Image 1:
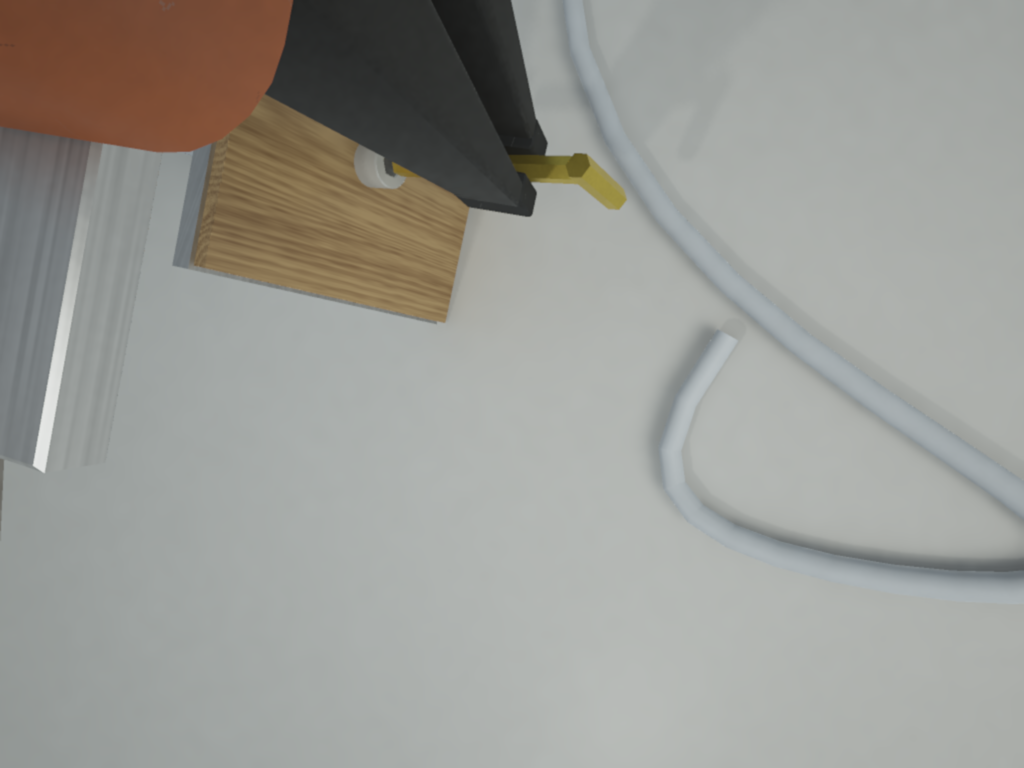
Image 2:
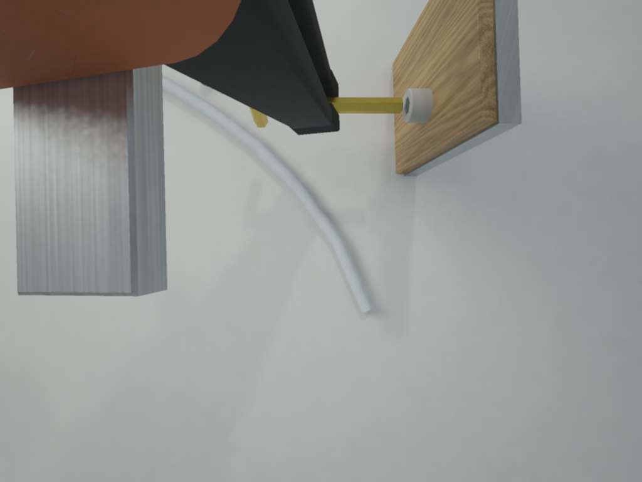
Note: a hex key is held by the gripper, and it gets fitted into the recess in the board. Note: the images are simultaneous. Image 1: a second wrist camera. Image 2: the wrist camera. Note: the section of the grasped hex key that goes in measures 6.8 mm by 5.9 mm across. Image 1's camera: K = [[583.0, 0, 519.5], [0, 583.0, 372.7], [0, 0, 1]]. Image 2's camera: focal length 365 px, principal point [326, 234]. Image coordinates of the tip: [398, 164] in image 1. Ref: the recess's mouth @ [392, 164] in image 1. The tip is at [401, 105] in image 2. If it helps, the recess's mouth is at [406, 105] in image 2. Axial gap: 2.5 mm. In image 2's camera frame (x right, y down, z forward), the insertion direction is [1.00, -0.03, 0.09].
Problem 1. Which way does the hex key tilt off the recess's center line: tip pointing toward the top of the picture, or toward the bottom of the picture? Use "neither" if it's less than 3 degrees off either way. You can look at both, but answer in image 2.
neither
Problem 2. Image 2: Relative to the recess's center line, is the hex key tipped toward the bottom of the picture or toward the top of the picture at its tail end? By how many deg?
0 degrees
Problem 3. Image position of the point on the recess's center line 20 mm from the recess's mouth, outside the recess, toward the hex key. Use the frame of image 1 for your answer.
[443, 166]
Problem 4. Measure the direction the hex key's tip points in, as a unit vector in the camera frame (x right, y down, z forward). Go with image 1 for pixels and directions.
[-0.84, -0.20, 0.51]
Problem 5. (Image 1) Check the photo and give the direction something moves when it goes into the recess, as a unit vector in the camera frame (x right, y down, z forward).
[-0.84, -0.21, 0.51]
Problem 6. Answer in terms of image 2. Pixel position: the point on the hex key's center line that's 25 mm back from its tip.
[344, 105]
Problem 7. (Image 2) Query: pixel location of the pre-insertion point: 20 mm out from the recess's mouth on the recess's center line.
[361, 105]
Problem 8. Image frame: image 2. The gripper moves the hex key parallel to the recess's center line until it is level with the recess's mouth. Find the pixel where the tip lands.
[406, 105]
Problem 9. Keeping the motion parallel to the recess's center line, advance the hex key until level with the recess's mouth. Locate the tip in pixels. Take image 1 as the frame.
[392, 164]
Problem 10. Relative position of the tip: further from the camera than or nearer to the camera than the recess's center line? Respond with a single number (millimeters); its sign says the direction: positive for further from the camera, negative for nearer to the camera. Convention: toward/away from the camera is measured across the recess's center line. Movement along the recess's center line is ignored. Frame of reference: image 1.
-0.1
